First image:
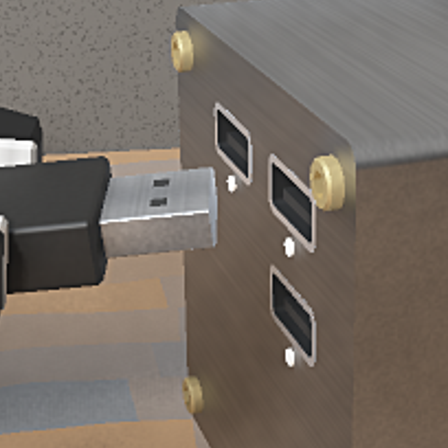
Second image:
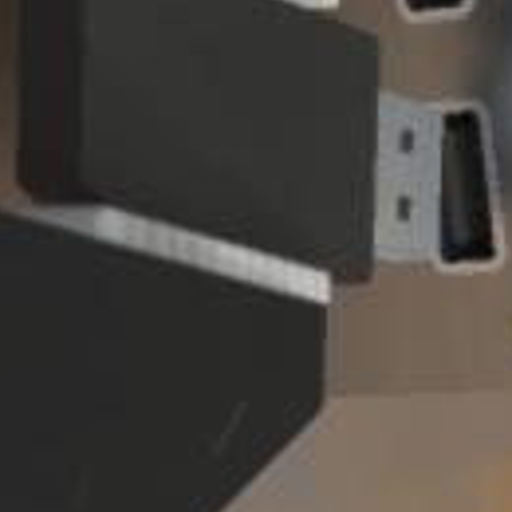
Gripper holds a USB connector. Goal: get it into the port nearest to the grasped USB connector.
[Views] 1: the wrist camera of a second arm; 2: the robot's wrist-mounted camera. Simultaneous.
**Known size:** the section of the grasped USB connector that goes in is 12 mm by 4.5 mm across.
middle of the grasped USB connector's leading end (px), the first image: (214, 206)
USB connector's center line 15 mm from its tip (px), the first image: (79, 219)
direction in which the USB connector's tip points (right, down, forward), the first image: [0.99, -0.11, -0.07]
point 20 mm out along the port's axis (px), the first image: (113, 225)
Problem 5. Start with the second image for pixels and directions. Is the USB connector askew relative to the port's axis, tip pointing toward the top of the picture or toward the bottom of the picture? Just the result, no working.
down
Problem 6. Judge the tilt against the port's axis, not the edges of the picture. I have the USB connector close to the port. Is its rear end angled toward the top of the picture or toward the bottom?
Top
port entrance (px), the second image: (459, 188)
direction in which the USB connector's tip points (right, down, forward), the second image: [0.51, -0.04, 0.86]
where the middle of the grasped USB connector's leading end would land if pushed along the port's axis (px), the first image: (286, 196)
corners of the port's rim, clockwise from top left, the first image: (271, 160), (312, 199), (312, 245), (272, 203)
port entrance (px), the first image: (291, 201)
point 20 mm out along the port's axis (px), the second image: (358, 232)
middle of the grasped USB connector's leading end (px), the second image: (418, 186)
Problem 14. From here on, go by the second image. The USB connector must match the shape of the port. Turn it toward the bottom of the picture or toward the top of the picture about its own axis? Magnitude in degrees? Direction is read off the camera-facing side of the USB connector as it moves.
1° up
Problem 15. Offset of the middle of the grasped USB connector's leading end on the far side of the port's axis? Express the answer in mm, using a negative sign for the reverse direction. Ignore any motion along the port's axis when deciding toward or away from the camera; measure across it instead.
-0.5
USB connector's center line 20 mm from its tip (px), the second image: (277, 146)
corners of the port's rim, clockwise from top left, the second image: (421, 114), (478, 109), (496, 260), (441, 263)
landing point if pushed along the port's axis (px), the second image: (458, 170)
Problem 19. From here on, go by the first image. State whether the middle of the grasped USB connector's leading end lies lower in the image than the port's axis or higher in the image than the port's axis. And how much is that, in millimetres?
0.7 mm higher
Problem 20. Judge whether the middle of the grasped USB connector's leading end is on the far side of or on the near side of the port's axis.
far side
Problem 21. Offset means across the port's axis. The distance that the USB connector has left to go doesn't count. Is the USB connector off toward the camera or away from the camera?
away from the camera
